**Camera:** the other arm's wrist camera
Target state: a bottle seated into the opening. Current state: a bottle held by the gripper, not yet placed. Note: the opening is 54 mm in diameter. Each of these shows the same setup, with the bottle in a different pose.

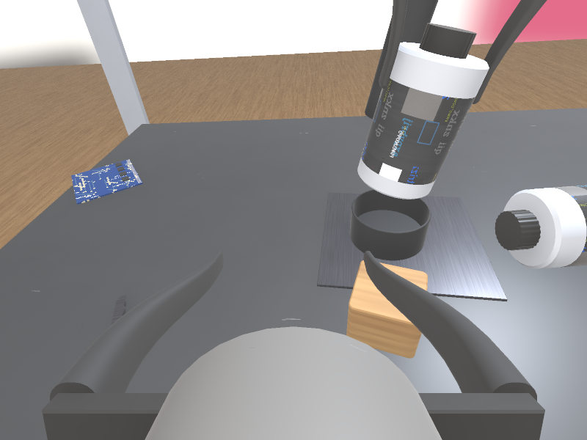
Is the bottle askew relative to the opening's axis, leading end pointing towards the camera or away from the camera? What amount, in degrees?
Towards, 4°
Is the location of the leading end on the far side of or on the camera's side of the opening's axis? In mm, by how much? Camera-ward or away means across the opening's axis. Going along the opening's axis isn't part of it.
Far side, 7.2 mm
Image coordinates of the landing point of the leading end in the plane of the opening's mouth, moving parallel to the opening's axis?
[389, 202]
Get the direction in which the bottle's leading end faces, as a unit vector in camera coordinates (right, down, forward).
[-0.15, 0.79, 0.60]

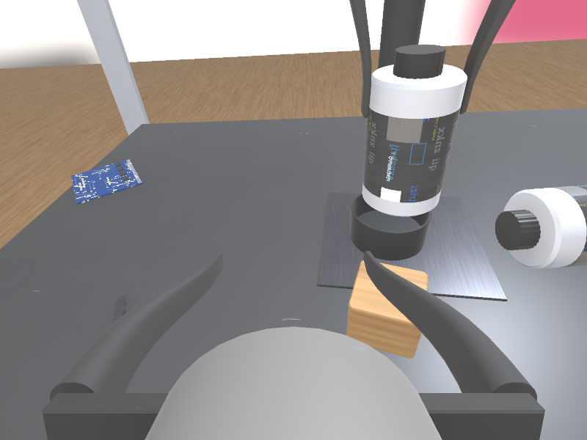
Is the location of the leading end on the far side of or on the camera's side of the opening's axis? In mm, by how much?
Far side, 2.7 mm
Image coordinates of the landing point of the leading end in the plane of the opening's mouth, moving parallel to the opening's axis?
[397, 207]
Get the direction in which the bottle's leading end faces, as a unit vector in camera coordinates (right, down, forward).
[0.08, 0.79, 0.61]

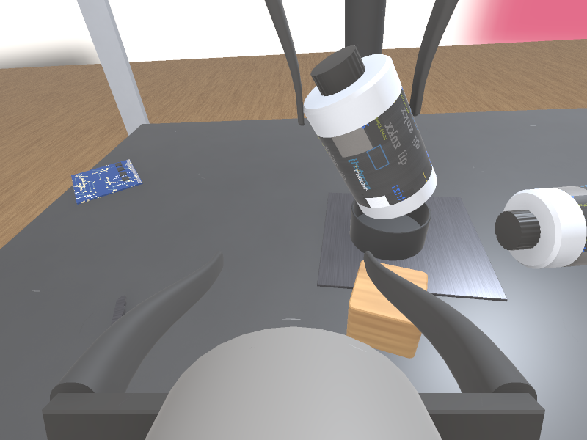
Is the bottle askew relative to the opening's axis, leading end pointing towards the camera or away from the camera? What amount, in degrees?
Away, 10°
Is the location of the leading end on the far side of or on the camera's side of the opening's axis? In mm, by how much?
Camera's side, 9.4 mm
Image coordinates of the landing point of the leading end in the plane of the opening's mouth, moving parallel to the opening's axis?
[392, 216]
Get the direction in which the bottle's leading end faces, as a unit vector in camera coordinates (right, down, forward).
[0.52, 0.67, 0.53]

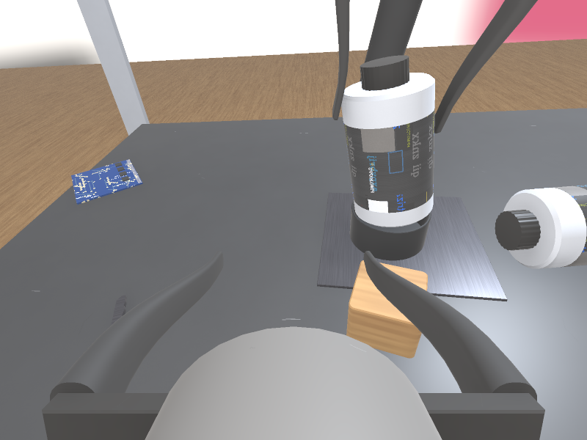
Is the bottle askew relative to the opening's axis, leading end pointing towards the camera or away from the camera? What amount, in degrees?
Towards, 2°
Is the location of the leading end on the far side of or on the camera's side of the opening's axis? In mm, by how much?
Camera's side, 7.2 mm
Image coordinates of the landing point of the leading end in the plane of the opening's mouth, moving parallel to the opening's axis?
[391, 214]
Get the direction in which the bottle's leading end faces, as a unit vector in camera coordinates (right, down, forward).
[0.21, 0.83, 0.52]

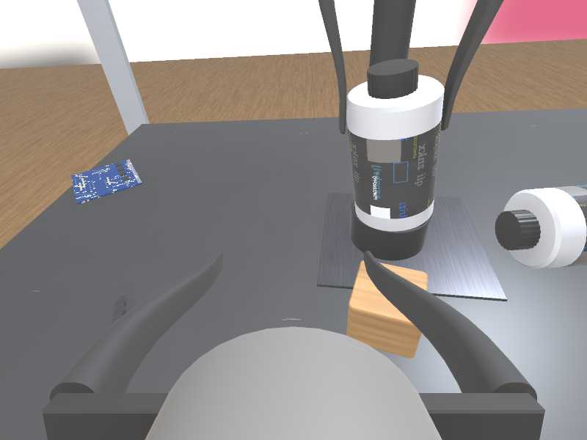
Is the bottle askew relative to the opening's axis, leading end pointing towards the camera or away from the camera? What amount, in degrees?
Away, 4°
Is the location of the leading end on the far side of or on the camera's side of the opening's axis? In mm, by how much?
Camera's side, 6.8 mm
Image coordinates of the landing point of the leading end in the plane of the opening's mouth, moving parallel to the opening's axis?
[392, 214]
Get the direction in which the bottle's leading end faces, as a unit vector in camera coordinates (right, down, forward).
[0.19, 0.76, 0.62]

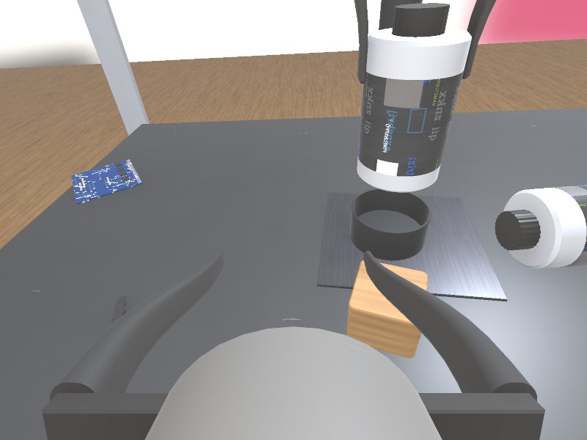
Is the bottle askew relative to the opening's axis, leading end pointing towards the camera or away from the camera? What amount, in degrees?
0°
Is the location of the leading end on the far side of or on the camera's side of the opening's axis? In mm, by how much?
0.0 mm
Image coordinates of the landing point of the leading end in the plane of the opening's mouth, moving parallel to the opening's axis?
[390, 208]
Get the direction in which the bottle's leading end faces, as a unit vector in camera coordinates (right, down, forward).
[0.06, 0.79, 0.61]

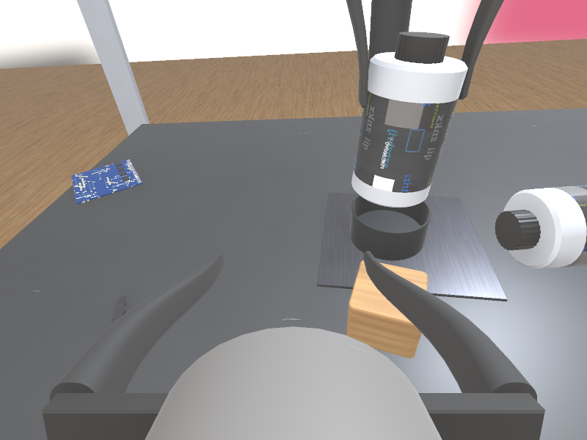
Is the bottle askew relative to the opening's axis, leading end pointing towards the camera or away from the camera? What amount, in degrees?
Towards, 3°
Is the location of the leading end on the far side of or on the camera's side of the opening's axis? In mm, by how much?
Far side, 0.4 mm
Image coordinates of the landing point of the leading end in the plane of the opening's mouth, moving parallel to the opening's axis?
[385, 207]
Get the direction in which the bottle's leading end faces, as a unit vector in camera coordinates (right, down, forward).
[-0.03, 0.81, 0.59]

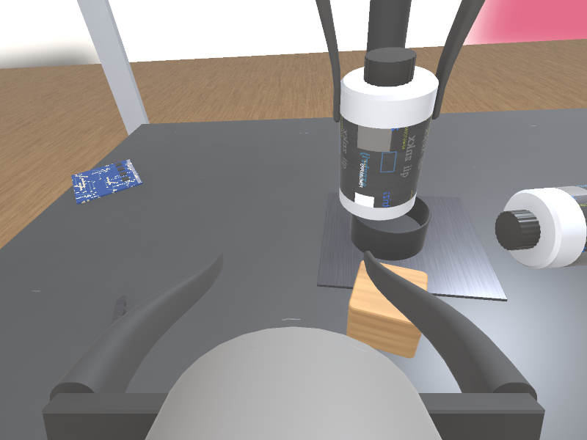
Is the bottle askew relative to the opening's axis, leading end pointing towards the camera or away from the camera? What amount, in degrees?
Away, 5°
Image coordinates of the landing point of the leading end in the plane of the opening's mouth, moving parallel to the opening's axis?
[374, 208]
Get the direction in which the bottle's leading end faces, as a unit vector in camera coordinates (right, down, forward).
[0.09, 0.74, 0.67]
